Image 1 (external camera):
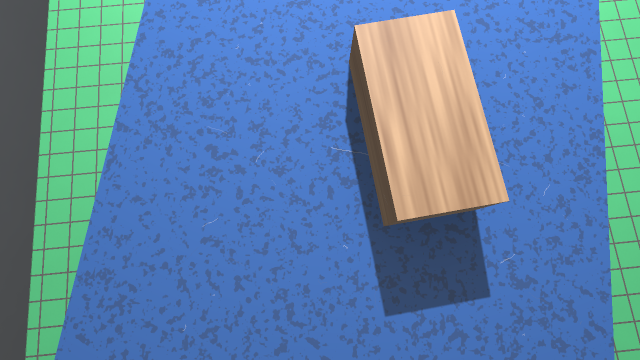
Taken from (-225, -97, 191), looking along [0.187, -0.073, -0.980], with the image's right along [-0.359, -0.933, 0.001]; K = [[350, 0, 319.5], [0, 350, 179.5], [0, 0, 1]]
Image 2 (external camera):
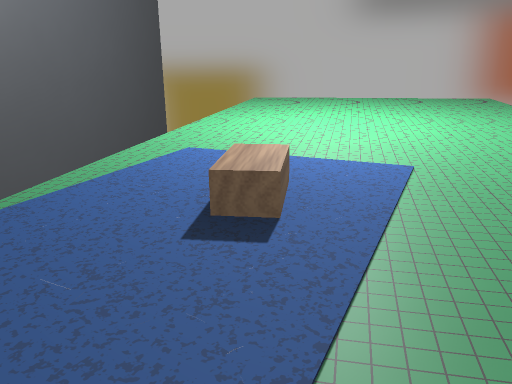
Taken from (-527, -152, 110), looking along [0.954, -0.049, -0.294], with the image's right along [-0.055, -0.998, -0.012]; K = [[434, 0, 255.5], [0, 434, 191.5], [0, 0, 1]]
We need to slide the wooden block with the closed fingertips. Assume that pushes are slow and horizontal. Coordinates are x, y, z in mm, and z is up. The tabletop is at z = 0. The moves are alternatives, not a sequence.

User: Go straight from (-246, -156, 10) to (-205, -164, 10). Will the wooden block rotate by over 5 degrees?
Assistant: No.

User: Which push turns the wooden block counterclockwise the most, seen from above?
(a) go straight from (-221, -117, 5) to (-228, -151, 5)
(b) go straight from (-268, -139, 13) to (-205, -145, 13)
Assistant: (a)

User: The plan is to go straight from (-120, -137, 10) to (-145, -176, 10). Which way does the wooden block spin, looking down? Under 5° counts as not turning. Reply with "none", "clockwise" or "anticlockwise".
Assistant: clockwise

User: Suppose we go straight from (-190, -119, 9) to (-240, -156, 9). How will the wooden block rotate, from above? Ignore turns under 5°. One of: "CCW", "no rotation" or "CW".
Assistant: CCW

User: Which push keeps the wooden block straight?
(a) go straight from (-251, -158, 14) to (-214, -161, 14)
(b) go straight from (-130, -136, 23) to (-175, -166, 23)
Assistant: (a)
